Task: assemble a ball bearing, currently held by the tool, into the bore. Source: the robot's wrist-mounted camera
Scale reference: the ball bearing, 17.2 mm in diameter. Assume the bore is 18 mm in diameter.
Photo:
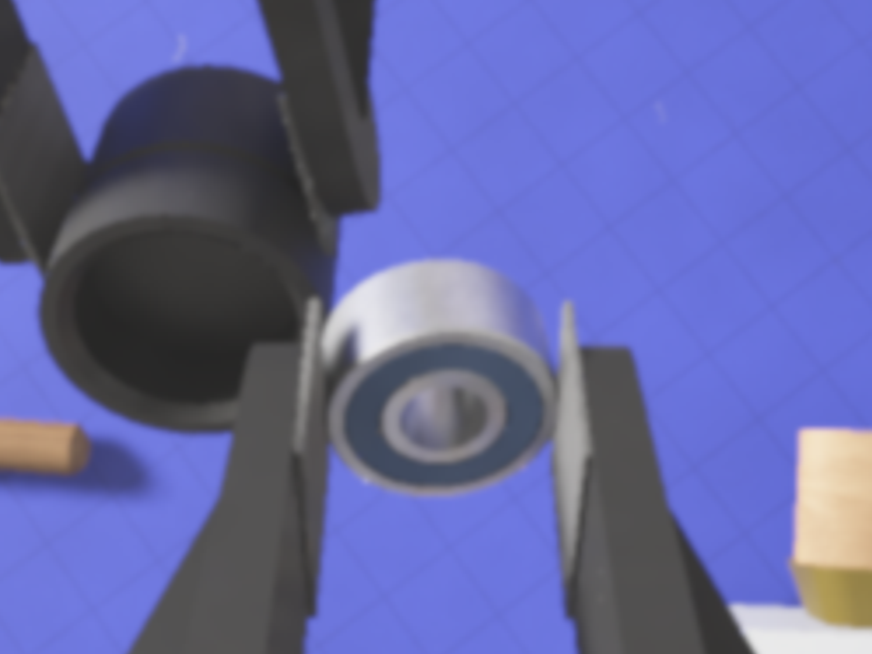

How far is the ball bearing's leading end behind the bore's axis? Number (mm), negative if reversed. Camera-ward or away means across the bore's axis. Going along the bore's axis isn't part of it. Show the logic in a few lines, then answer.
Leading end at (434, 348), bore at (185, 332)
Gap along the axis ≈ 3.3 mm
Pushed straight in, it lands at (434, 320)
Its miss has a component of 40.4 px toward the viewer
Scale that way ≈ 9.59 px/mm
Offset = 40.4 / 9.59 = 4.2 mm
=> -4.2
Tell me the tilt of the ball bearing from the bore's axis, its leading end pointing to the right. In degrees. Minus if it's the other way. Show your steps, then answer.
Leading end at (434, 348)
10 mm back along its center line: (447, 442)
If it were straight, that would be at (434, 442)
The difference has a component of 13.0 px to the right
At about 14.09 px/mm, that's 13.0 / 14.09 = 0.9 mm
Its rear end leans asin(0.9 / 10) = 5° that way, so its leading end points to the left
=> -5
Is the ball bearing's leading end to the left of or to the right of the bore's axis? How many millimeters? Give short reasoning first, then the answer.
Leading end at (434, 348), bore at (185, 332)
Gap along the axis ≈ 3.3 mm
Pushed straight in, it lands at (434, 320)
Its miss has a component of 246.3 px to the right
Scale that way ≈ 12.72 px/mm
Offset = 246.3 / 12.72 = 19.4 mm
=> Right, 19.4 mm
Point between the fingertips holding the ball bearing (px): (440, 385)
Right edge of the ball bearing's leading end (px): (543, 354)
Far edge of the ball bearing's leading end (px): (418, 428)
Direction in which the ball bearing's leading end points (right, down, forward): [-0.09, -0.63, 0.77]
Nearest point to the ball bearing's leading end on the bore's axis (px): (178, 360)
